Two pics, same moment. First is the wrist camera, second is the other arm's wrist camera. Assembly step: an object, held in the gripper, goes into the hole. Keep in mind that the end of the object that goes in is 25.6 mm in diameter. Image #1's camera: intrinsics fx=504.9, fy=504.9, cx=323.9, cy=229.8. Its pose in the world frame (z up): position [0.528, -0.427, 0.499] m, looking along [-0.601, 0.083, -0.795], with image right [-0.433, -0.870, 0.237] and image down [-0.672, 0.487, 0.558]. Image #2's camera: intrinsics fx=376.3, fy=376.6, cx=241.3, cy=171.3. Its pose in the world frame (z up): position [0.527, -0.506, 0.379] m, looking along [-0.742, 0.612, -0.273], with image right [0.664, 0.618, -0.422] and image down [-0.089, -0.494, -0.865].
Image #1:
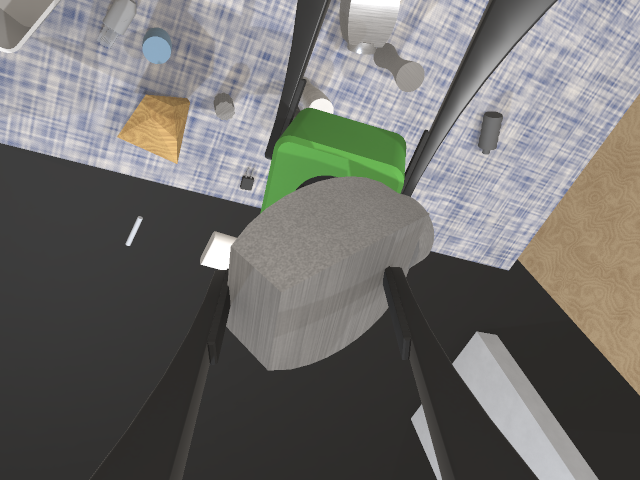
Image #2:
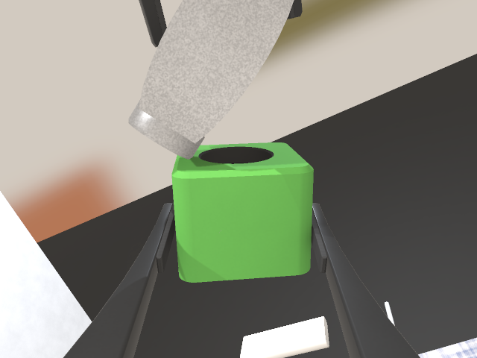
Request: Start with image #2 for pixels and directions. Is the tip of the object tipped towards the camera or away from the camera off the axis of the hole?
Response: Towards

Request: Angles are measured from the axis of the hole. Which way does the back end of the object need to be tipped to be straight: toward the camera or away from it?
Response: The back end needs to be tipped toward the camera.

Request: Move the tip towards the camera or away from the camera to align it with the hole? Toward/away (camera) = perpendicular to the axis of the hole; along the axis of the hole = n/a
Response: Away

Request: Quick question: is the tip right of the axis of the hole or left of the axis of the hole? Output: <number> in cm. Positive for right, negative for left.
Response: -2.8

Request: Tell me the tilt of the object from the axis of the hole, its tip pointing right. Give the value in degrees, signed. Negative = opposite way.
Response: -34.5

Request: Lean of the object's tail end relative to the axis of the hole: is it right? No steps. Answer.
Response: Yes
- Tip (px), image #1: (404, 227)
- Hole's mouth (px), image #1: (328, 211)
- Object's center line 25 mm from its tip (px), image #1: (357, 252)
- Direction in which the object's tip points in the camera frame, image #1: [0.70, -0.32, 0.63]
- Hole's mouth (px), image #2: (236, 154)
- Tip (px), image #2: (159, 140)
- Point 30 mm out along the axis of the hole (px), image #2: (234, 72)
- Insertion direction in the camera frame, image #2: [0.02, 0.96, 0.27]
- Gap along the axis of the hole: 0.8 cm
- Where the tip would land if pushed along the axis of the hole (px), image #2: (161, 161)
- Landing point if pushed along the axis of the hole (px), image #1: (405, 217)

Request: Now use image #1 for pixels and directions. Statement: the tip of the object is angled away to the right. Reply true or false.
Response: true

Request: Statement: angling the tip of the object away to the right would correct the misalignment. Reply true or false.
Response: false
